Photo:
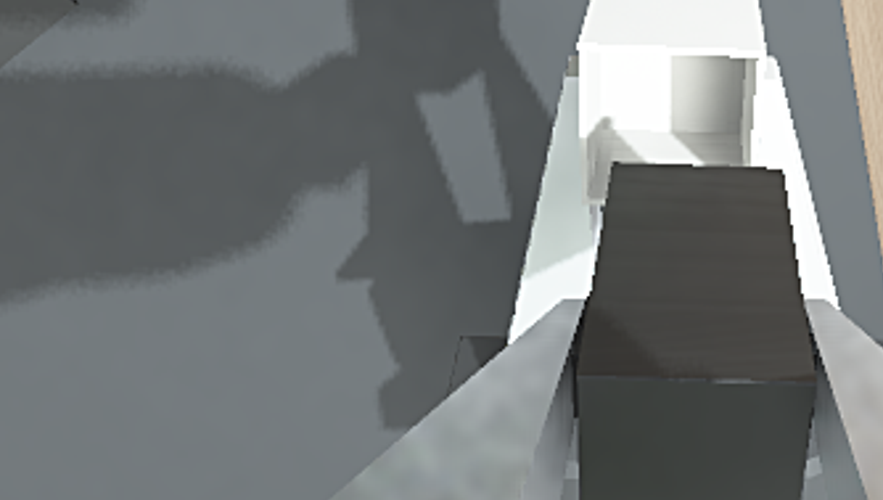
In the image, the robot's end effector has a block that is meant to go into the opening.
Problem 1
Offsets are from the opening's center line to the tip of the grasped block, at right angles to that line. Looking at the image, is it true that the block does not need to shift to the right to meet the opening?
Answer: Yes
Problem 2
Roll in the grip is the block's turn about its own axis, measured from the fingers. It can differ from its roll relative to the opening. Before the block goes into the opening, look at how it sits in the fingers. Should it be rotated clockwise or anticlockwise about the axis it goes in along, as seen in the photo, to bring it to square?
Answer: It should be rotated anticlockwise.
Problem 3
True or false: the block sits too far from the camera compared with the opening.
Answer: True
